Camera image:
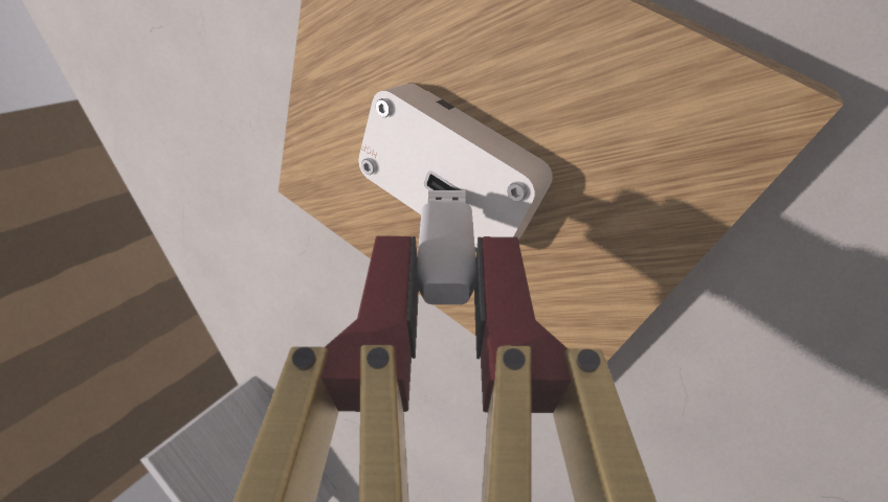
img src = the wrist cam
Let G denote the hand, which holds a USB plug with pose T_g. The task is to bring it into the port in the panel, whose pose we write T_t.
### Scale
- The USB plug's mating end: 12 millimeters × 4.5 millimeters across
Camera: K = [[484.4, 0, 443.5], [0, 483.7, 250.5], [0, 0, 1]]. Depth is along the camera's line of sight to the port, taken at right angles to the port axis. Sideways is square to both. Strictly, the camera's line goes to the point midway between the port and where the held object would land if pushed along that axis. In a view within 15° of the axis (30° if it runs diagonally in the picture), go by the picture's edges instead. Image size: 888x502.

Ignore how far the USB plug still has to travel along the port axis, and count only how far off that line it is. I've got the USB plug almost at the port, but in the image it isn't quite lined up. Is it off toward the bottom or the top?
bottom

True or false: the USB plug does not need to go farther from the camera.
False

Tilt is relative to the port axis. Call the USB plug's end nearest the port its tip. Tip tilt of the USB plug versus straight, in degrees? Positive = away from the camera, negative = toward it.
+21°

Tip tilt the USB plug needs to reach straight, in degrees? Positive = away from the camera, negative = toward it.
-21°

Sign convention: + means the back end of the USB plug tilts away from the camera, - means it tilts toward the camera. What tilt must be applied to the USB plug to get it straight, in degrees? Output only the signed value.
+21

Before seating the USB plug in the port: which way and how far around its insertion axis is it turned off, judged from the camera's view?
counterclockwise 20°

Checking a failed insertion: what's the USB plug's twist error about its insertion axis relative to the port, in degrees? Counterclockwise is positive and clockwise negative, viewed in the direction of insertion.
20°

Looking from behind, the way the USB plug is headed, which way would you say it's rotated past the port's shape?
Counterclockwise.

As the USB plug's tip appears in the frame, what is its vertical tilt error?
Tip tilted up

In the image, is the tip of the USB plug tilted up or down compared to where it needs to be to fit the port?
up

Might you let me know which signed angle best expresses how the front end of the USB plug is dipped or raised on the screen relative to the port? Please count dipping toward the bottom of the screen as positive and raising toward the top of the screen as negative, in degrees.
-24°
